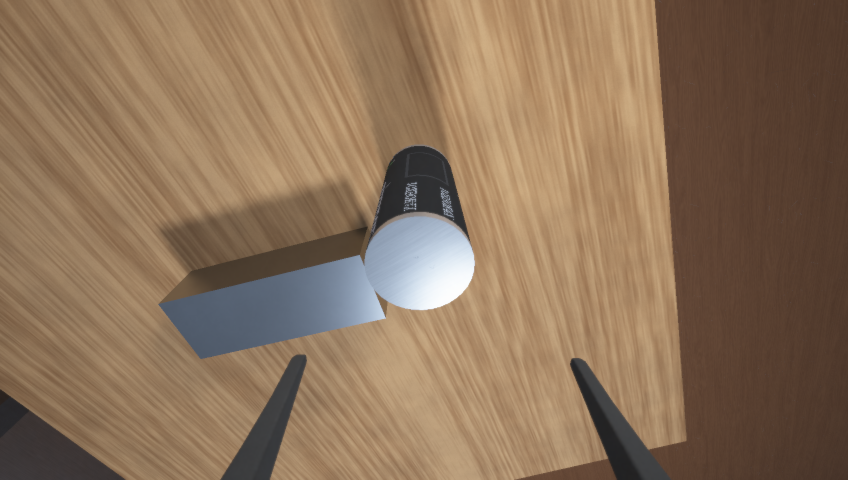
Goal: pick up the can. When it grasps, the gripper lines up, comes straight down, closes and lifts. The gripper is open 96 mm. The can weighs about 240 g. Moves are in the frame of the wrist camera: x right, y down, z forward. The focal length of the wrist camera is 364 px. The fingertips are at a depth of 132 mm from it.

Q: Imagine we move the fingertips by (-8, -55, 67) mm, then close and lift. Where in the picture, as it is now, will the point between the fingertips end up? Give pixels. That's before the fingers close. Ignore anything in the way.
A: (419, 218)

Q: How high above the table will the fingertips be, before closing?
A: 102 mm

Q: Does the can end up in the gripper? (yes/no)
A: yes
